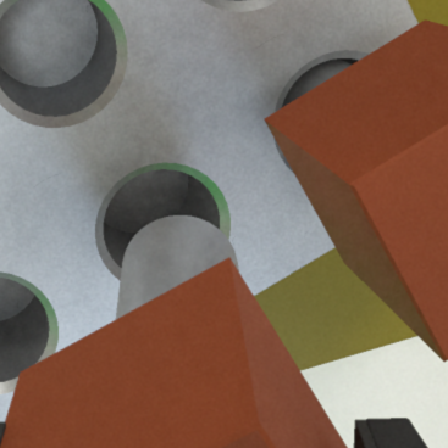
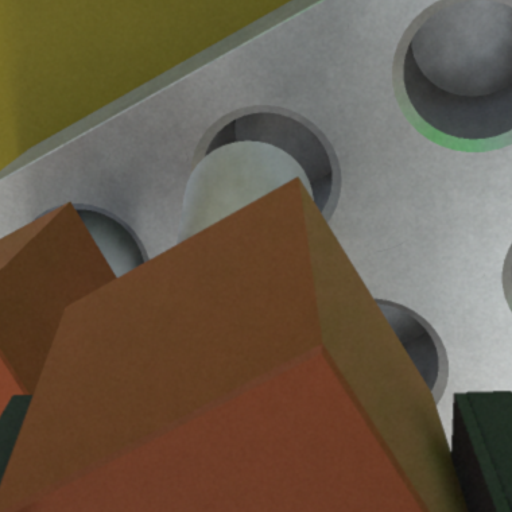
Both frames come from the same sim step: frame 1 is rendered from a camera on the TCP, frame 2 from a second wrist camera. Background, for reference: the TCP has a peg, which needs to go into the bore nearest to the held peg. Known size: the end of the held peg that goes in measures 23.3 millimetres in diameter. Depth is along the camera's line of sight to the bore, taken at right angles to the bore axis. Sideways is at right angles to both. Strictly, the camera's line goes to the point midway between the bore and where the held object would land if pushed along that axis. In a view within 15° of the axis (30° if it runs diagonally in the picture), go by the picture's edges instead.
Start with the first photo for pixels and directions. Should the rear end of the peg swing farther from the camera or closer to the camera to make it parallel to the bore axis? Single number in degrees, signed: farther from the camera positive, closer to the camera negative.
5
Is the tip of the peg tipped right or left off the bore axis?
Right
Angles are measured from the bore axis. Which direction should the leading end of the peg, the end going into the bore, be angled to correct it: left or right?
left
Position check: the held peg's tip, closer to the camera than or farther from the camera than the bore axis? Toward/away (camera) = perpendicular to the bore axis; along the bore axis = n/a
Farther
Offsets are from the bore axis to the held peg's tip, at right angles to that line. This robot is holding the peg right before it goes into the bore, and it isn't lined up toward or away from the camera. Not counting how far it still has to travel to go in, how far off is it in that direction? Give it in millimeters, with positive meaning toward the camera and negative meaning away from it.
-1.8 mm
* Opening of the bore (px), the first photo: (163, 229)
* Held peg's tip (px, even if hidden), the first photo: (179, 267)
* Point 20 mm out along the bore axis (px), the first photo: (180, 259)
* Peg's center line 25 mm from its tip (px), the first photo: (181, 314)
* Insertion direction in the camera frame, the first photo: [-0.11, -0.32, 0.94]
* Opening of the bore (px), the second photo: (264, 179)
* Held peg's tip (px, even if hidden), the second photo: (248, 199)
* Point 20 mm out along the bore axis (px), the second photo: (247, 211)
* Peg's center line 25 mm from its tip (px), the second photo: (248, 249)
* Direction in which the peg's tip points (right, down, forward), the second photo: [0.07, -0.32, 0.94]
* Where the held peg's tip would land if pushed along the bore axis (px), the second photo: (264, 169)
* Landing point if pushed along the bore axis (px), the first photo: (163, 237)
